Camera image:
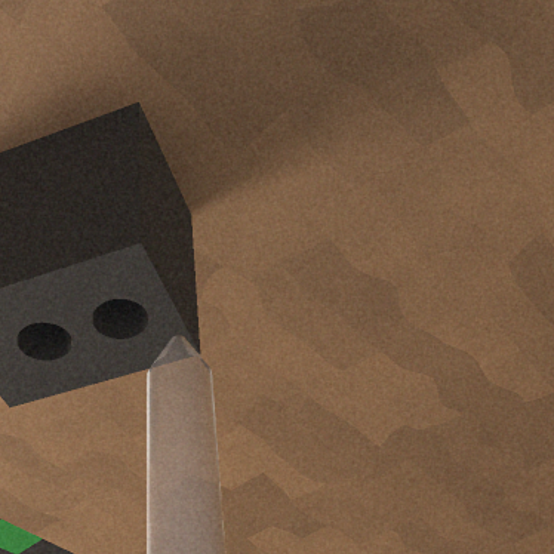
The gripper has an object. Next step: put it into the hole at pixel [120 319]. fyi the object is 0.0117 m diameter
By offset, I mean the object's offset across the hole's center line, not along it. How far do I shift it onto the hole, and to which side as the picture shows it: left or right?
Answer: 11.8 mm to the left

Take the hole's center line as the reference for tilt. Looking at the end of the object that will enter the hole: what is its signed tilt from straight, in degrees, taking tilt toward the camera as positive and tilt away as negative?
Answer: -7.8°

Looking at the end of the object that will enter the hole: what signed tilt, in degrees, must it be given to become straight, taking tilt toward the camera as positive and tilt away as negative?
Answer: 7.8°

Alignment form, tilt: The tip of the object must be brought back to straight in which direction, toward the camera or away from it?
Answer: The tip must be brought back 7.8° toward the camera.

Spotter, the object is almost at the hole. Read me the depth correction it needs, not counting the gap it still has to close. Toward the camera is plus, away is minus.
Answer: -24.7 mm

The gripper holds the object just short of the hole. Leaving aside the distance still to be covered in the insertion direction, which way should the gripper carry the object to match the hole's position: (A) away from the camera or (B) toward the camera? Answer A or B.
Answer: A

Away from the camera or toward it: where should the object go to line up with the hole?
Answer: Away from it
